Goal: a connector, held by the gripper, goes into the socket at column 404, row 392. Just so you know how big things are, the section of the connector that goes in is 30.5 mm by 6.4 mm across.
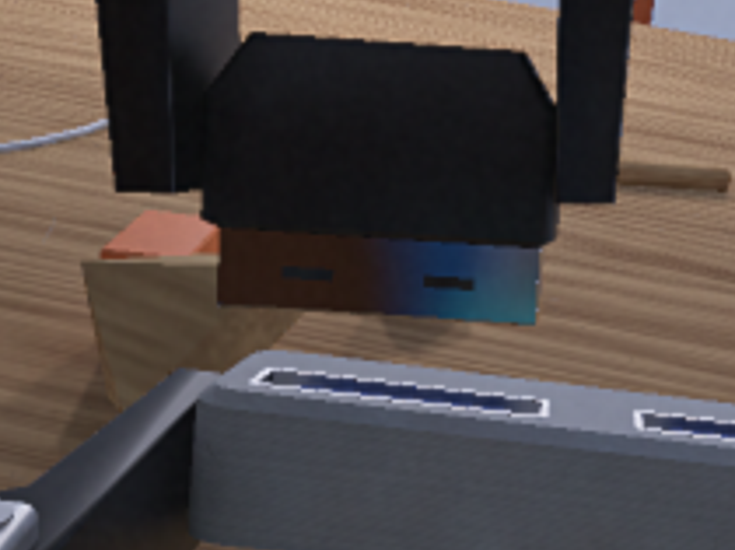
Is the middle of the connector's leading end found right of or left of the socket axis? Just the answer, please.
Left
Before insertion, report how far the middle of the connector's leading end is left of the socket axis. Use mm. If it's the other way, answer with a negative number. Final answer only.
3
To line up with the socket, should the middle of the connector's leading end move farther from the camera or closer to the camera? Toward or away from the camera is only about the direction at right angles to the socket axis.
Farther
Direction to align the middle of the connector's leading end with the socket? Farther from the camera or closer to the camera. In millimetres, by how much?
Farther, 15 mm
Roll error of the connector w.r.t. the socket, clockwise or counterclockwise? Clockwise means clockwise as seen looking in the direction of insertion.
Clockwise
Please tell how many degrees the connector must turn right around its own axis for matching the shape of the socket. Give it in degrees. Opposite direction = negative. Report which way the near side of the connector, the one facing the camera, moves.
2
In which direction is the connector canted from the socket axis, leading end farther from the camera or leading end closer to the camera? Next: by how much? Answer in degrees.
Closer, 2°
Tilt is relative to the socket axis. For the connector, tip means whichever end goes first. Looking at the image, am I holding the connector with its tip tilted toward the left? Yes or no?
No
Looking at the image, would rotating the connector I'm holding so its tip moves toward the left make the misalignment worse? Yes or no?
No
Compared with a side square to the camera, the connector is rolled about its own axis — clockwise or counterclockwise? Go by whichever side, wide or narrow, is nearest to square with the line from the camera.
Clockwise
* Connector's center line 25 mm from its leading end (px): (394, 55)
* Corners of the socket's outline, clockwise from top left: (255, 383), (272, 369), (542, 401), (540, 416)
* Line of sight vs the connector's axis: 82°
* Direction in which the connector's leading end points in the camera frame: [-0.07, 0.99, 0.11]
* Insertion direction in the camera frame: [-0.13, 0.98, 0.14]
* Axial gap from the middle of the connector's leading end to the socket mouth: 12 mm
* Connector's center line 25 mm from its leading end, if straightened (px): (409, 56)
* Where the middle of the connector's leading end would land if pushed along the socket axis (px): (371, 426)
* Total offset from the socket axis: 15 mm
